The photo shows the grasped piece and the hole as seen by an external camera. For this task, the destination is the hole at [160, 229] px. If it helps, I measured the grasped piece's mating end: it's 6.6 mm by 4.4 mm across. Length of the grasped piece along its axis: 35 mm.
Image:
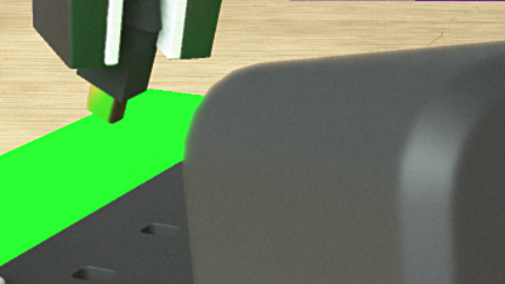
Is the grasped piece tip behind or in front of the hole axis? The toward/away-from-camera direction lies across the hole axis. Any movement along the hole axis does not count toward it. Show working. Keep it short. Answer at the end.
Bottom at x=104, y=112, hole at x=160, y=229
Gap along the axis ≈ 26.2 mm
Pushed straight in, it lands at x=116, y=245
Its miss has a component of 12.1 px toward the viewer
Scale that way ≈ 1.95 px/mm
Offset = 12.1 / 1.95 = 6.2 mm
Answer: in front
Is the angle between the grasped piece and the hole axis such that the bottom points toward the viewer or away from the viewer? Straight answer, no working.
away
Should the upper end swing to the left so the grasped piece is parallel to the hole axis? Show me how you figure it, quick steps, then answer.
Bottom at x=104, y=112
20 mm back along its center line: x=126, y=16
If it were straight, that would be at x=94, y=0
The difference has a component of 30.6 px to the right
At about 5.91 px/mm, that's 30.6 / 5.91 = 5.2 mm
Its upper end leans asin(5.2 / 20) = 15° that way, so its bottom points to the left
Answer: yes
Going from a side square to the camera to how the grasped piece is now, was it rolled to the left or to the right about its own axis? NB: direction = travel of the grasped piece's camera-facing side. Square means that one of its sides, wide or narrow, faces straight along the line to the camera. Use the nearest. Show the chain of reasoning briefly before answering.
Across its bottom, its midline runs from x=90, y=103 to x=119, y=122
Square to the camera, that would run from x=86, y=108 to x=123, y=117
So it's rolled about 33° to the left
Answer: left
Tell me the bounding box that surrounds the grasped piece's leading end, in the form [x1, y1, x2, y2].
[86, 101, 123, 124]
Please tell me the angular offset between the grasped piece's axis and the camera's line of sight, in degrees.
57°
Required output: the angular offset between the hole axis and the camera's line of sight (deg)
68°
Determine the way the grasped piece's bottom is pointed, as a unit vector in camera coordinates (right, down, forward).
[-0.32, 0.71, 0.63]
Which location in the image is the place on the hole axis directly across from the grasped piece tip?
x=151, y=101
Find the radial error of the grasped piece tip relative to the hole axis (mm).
10.7 mm
